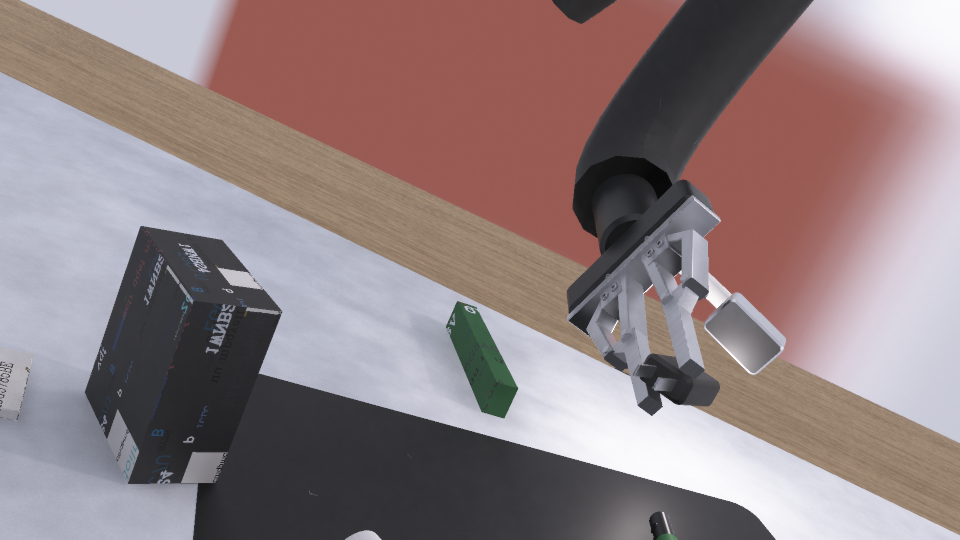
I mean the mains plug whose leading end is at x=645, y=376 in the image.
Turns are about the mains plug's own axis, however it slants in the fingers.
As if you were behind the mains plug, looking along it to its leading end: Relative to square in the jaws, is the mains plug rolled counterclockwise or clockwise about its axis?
Clockwise
